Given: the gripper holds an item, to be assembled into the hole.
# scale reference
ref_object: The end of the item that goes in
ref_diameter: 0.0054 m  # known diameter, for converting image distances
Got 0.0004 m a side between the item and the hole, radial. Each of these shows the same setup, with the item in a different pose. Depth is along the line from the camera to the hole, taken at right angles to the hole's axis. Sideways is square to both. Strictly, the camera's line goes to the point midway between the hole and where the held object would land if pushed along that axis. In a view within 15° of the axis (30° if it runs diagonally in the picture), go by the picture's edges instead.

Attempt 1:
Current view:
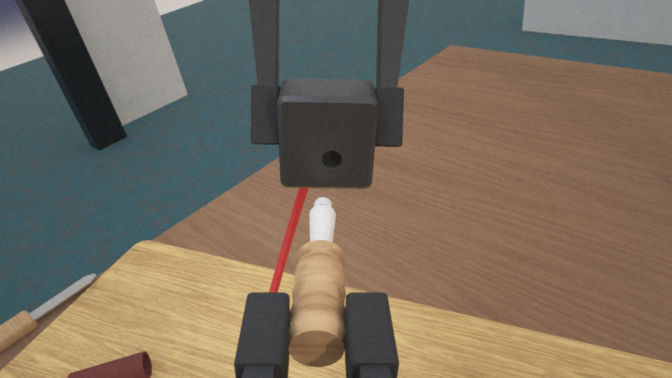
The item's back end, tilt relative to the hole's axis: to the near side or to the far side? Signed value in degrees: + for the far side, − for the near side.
+1
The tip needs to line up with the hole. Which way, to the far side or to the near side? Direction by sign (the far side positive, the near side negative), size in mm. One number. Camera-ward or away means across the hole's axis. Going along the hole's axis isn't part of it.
-11
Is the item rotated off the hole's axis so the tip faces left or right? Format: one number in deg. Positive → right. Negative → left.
+1
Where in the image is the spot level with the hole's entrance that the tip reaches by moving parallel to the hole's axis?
(323, 189)
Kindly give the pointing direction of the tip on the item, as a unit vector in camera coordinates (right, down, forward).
[0.00, -0.54, 0.84]
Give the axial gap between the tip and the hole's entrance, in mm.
8

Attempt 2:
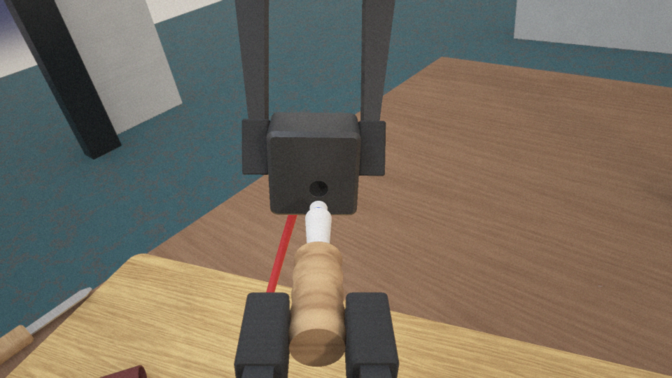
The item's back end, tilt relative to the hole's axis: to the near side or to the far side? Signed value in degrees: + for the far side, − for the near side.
0
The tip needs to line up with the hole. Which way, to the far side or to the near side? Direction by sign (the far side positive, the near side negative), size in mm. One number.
0
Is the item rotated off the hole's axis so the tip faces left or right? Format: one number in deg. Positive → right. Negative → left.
0
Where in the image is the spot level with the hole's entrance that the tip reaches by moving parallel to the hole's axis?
(318, 189)
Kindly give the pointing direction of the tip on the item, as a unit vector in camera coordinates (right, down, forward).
[-0.03, -0.51, 0.86]
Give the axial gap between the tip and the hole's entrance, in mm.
11

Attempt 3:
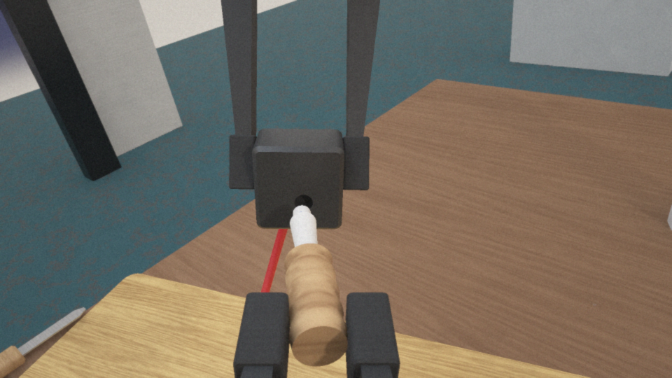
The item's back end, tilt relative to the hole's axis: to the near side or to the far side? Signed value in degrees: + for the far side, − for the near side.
0
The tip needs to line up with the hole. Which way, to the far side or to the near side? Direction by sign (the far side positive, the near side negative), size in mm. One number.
+3
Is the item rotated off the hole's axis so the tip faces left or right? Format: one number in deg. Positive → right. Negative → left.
-6
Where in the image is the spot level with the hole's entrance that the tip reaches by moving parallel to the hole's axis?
(302, 193)
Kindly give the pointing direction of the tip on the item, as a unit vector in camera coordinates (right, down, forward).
[-0.14, -0.48, 0.87]
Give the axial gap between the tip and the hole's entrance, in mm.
12

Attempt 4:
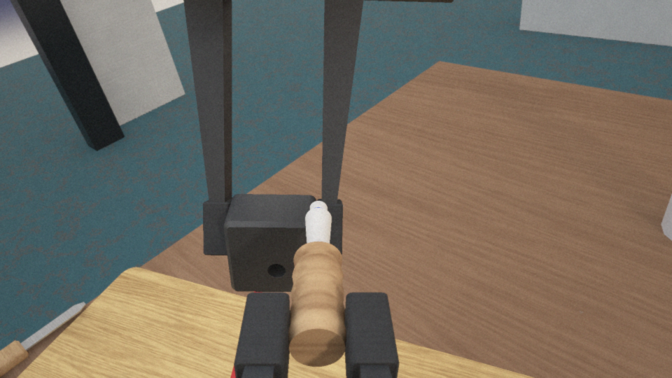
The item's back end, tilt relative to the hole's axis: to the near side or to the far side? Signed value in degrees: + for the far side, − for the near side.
-2
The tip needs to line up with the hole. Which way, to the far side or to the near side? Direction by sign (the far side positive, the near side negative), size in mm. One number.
+28
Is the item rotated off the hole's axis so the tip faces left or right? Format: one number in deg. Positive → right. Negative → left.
-1
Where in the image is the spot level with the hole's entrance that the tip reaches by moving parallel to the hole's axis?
(318, 206)
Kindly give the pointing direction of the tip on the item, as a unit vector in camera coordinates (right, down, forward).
[-0.03, -0.51, 0.86]
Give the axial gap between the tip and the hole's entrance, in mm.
1

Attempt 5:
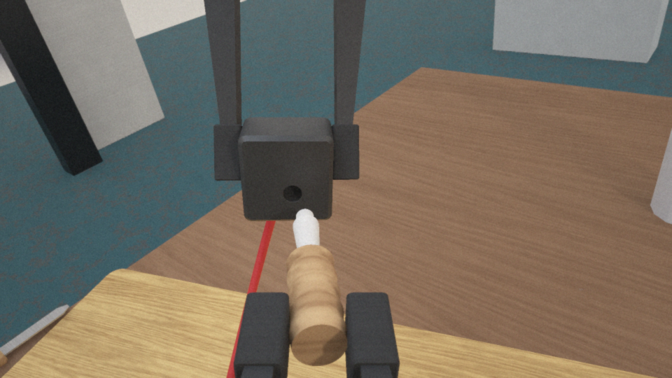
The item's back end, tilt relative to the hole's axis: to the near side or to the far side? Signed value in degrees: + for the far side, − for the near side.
-2
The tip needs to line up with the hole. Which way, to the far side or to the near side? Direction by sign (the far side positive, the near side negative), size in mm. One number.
-2
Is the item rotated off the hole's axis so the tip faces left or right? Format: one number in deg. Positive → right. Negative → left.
-3
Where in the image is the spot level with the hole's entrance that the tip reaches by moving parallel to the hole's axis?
(304, 200)
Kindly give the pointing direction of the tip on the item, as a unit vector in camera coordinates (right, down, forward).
[-0.12, -0.45, 0.88]
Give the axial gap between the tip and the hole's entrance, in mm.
10

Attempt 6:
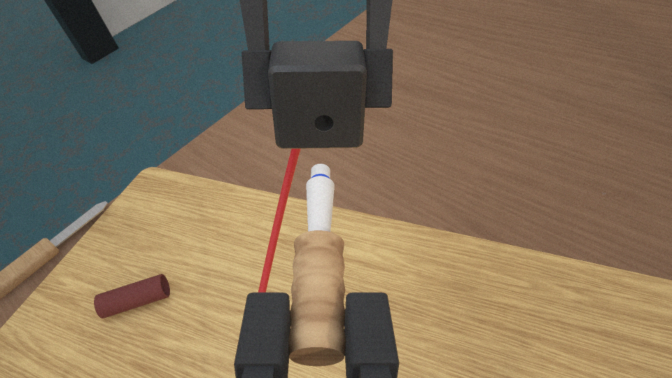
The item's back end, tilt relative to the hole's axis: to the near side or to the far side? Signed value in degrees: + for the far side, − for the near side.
+7
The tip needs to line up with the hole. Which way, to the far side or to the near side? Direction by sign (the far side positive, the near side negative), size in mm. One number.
0
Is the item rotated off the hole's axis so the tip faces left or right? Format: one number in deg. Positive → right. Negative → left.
+1
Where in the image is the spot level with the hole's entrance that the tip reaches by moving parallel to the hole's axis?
(320, 123)
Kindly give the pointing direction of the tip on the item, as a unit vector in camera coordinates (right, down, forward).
[-0.01, -0.77, 0.63]
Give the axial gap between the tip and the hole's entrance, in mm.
23

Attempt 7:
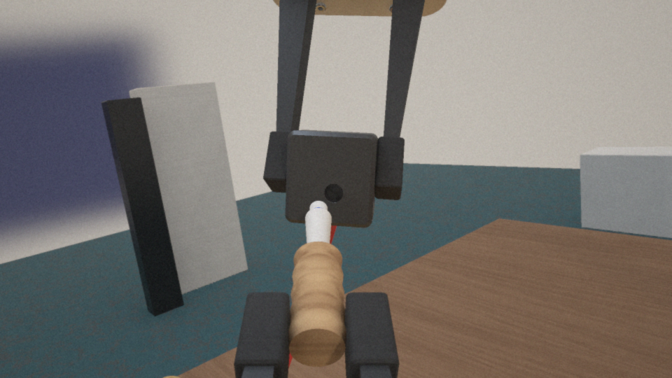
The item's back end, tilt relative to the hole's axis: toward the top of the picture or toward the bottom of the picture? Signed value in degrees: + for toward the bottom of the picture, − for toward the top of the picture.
+23
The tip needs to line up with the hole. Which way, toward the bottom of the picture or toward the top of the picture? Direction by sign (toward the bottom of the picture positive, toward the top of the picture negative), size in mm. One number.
-3
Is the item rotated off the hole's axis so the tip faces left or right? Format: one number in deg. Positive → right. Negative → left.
-8
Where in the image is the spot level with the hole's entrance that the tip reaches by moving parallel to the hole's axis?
(323, 201)
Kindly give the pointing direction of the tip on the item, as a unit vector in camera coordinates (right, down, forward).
[-0.03, -0.51, 0.86]
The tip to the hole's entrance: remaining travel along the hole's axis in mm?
Unclear when looking along the axis: probably 9 to 25 mm. A side view would settle it.

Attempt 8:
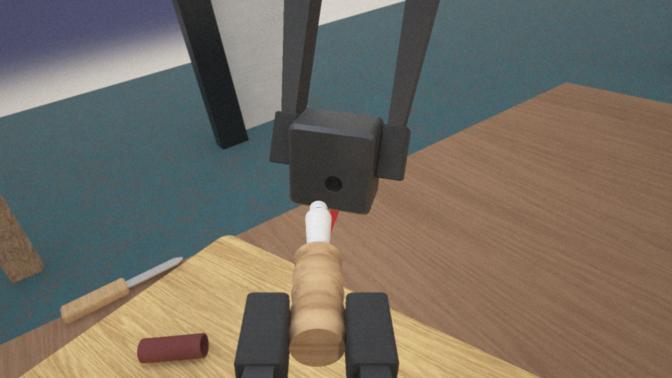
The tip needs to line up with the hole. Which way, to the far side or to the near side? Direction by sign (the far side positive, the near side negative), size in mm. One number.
+1
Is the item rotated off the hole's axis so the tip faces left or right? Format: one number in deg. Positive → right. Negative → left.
-15
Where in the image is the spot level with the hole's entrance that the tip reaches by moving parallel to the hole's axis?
(333, 180)
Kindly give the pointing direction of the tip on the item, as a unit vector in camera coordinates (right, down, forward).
[-0.03, -0.51, 0.86]
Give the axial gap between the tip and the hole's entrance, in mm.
18
